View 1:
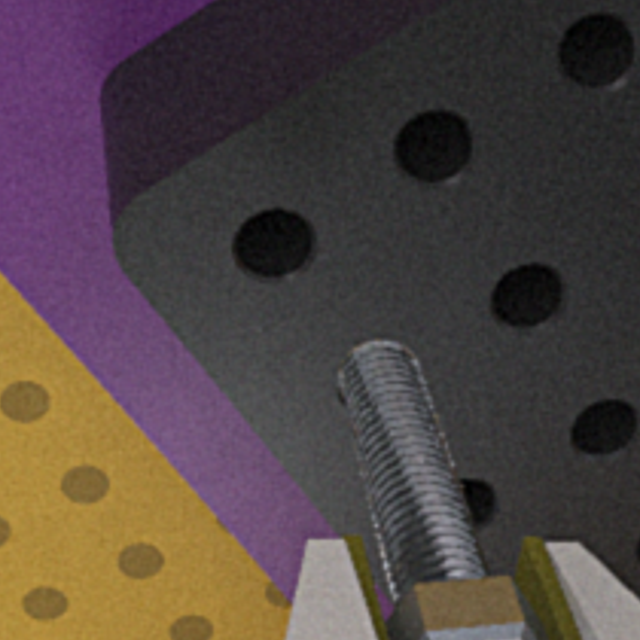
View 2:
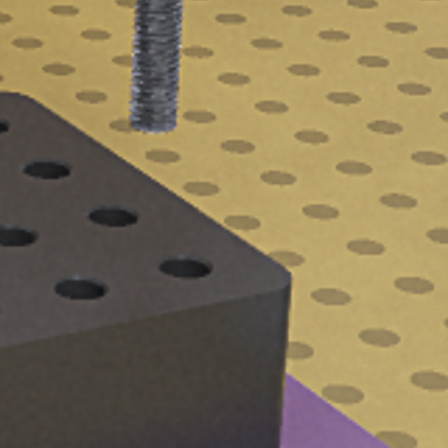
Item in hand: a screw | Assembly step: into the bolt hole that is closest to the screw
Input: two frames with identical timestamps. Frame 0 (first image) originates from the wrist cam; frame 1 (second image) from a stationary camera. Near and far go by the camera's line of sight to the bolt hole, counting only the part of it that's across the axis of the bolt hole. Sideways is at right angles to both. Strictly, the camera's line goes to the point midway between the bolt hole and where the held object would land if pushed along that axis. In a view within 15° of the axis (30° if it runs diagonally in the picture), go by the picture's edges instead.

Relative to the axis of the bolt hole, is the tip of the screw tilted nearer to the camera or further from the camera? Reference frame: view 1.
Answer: nearer
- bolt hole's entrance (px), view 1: [275, 246]
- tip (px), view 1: [377, 372]
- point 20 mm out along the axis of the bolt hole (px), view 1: [302, 345]
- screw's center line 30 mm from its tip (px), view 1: [443, 595]
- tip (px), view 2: [152, 125]
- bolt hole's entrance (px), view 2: [184, 266]
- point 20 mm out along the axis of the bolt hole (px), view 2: [191, 156]
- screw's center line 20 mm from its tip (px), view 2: [158, 10]
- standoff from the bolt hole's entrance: 25 mm
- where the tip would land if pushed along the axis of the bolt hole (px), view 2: [145, 262]
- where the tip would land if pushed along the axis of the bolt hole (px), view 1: [334, 246]
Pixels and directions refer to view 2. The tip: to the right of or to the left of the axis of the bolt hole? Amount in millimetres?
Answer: left, 6 mm
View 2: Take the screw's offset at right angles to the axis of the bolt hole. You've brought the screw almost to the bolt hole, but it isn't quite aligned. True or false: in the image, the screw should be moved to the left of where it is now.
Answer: False
